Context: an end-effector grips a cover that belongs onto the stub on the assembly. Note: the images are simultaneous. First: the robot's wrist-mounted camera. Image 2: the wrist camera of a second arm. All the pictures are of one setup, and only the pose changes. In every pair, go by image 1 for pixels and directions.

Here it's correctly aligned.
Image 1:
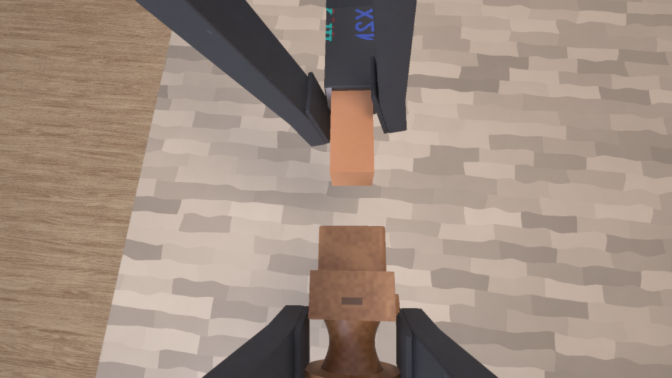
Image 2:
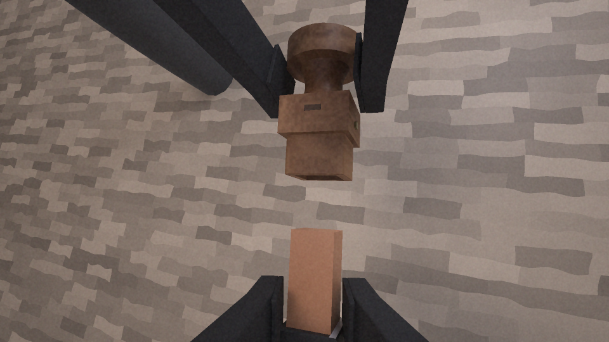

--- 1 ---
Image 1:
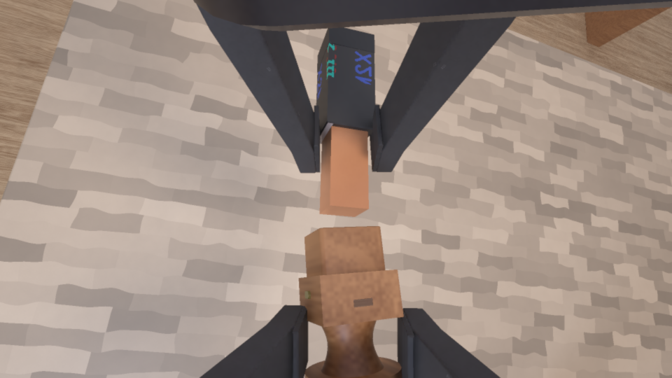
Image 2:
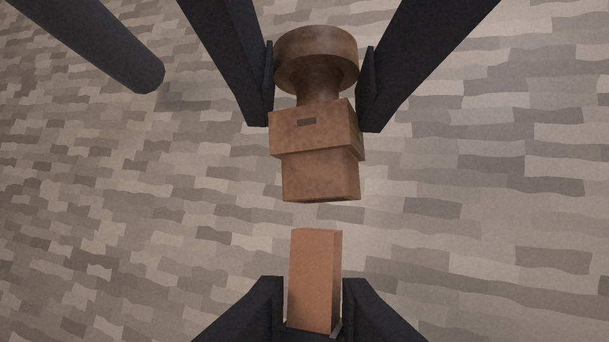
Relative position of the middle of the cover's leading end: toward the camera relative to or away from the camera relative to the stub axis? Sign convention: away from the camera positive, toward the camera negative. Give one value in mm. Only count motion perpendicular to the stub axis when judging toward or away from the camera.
-15.3

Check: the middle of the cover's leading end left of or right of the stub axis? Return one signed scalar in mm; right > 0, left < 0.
-1.1

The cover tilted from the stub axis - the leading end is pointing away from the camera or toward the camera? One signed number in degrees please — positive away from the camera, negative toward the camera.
-2

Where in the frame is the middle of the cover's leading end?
(340, 231)

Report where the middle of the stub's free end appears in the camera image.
(343, 211)
